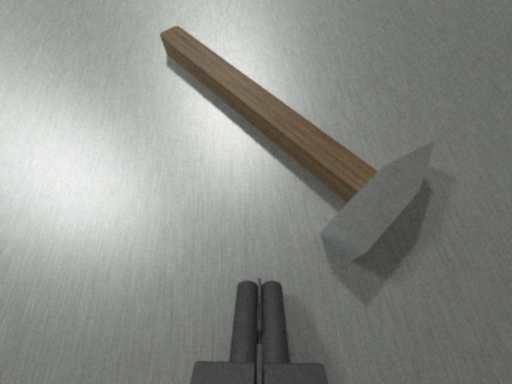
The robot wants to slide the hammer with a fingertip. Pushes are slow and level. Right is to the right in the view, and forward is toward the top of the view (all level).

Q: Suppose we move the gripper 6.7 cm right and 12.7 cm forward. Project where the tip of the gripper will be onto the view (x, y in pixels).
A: (347, 104)

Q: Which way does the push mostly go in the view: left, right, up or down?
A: up

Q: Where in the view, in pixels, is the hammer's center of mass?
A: (355, 184)

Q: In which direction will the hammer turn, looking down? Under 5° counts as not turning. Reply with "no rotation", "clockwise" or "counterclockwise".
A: clockwise
